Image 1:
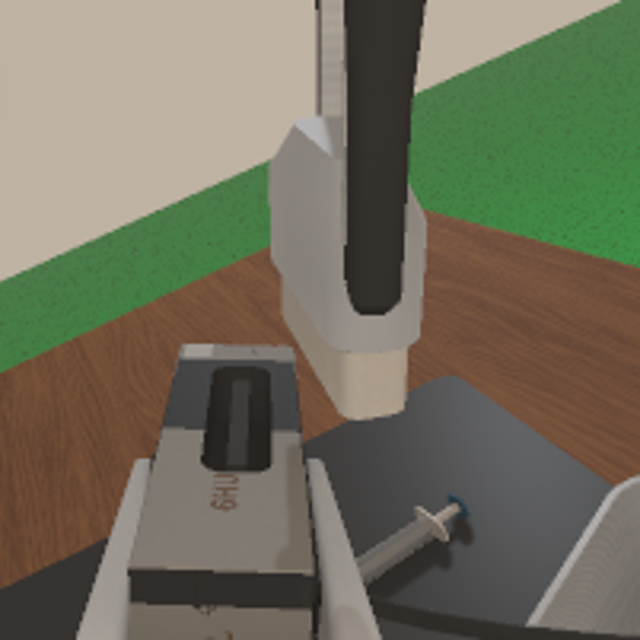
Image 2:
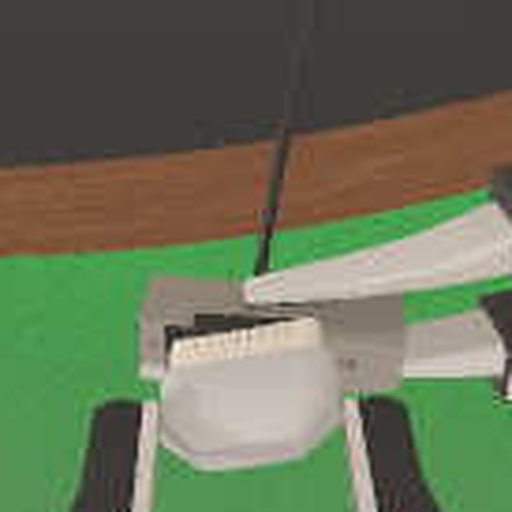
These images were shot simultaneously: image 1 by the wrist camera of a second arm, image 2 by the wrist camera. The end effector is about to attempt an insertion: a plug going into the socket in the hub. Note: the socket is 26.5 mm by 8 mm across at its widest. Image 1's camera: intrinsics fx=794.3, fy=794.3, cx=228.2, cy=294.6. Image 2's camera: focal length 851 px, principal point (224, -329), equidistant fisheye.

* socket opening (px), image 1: (239, 412)
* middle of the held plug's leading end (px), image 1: (337, 357)
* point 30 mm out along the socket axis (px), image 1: (242, 173)
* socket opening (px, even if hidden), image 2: (247, 357)
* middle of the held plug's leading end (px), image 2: (247, 342)
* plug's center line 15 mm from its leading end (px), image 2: (249, 402)
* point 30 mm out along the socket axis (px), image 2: (230, 470)
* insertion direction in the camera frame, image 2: [0.11, 0.05, 0.99]
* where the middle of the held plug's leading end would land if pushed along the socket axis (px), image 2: (251, 314)
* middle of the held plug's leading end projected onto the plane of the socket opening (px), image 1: (333, 417)
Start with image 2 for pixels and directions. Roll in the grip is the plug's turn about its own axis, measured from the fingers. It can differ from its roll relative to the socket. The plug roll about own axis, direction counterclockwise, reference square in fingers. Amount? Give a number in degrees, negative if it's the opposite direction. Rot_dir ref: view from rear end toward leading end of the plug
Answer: 14
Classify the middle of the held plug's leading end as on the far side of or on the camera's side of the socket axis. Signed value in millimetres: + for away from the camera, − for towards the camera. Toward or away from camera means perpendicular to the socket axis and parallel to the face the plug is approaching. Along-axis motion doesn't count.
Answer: -12
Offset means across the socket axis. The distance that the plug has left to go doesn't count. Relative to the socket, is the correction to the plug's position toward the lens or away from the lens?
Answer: Away from the lens
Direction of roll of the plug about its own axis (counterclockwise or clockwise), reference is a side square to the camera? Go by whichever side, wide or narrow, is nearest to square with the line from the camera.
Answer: counterclockwise
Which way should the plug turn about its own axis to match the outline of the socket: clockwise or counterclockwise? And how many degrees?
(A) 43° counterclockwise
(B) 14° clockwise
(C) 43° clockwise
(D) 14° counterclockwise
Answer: B
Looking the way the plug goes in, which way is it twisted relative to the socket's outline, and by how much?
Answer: Counterclockwise, 14°
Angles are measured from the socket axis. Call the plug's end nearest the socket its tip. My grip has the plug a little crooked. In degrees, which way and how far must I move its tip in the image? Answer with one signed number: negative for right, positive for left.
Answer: -7°
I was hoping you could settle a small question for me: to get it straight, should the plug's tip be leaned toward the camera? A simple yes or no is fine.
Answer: No
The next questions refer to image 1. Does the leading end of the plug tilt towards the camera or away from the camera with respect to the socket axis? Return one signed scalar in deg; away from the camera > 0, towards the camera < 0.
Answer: 7
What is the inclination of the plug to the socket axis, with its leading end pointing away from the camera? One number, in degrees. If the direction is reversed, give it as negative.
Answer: 7
